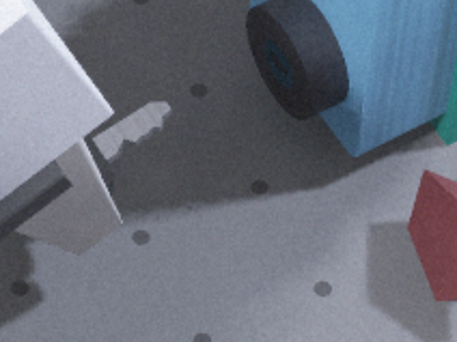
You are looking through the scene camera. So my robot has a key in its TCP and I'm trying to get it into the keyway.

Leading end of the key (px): x=170, y=107
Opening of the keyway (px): x=278, y=64
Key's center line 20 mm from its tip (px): x=100, y=151
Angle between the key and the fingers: 82.7 degrees
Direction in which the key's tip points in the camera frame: [0.85, -0.53, 0.00]
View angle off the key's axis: 85.4 degrees
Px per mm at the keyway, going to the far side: 1.4
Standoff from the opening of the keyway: 31.3 mm
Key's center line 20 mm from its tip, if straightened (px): x=98, y=142
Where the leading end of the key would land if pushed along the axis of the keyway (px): x=280, y=54

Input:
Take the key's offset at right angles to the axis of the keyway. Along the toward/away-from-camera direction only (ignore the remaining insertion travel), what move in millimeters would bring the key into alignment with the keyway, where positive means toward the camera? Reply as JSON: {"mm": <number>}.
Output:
{"mm": -3.7}

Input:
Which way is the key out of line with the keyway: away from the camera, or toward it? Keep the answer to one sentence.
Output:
It is out of line toward the camera.

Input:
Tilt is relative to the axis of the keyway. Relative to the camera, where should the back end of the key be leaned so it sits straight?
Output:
Toward the camera

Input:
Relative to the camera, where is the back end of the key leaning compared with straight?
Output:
Away from the camera

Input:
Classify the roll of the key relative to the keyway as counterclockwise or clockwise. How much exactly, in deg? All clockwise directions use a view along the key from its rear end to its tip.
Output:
Unclear from this view: somewhere between 17.0 degrees clockwise and 18.0 degrees counterclockwise. A closer look or another angle would help.

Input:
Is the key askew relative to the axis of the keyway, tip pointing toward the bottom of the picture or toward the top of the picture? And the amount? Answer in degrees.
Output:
Up, 6.3 degrees

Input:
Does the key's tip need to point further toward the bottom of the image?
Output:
Yes
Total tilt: 14.5 degrees
